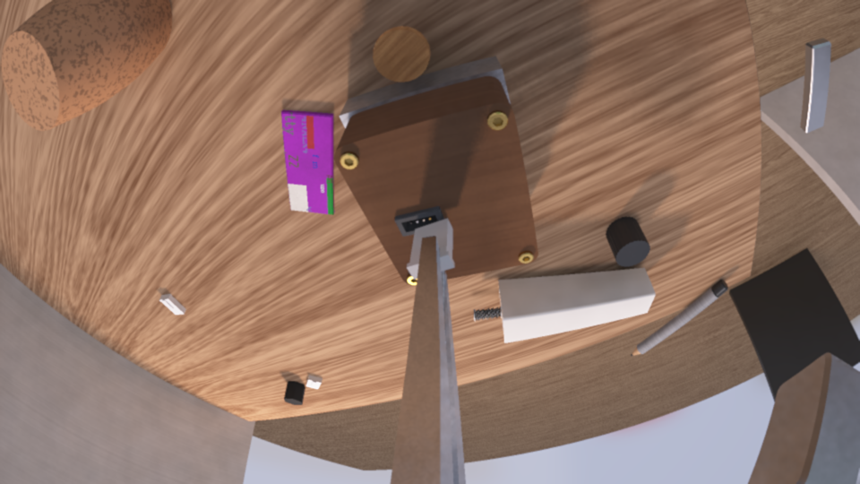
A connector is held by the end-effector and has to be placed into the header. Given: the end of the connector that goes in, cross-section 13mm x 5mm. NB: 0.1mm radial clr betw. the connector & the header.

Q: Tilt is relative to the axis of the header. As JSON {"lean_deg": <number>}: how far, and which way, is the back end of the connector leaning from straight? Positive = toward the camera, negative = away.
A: {"lean_deg": 9}

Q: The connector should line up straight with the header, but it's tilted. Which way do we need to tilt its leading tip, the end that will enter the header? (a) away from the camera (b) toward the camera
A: b

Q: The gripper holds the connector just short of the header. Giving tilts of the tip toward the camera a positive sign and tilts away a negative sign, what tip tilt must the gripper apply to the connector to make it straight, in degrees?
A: +9°

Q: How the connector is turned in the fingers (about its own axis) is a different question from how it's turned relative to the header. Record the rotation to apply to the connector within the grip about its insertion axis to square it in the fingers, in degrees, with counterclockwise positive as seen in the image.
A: -13°

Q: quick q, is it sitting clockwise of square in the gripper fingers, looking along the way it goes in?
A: no

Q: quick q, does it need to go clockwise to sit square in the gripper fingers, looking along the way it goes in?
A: yes

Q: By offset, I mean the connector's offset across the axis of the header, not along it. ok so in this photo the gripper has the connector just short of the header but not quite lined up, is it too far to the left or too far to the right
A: too far to the right

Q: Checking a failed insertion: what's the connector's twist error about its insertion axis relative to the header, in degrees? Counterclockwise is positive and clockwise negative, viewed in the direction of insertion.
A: 6°
